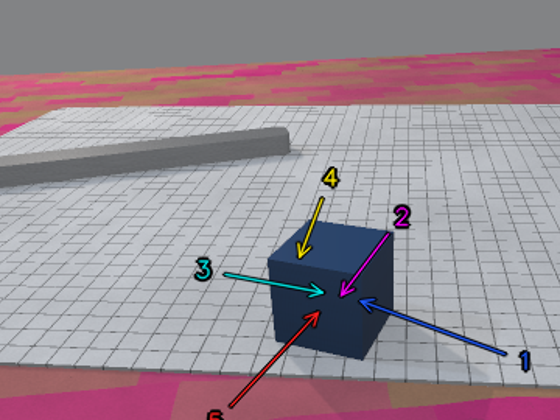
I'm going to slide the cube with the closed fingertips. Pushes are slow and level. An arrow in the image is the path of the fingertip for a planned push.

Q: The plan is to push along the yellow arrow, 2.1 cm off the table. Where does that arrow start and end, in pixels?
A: From (322, 198) to (299, 256)

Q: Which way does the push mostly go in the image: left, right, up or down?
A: down

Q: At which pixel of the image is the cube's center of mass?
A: (334, 286)

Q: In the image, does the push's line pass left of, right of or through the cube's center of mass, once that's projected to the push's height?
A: Left of it

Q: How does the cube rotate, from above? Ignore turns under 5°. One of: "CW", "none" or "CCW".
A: CCW
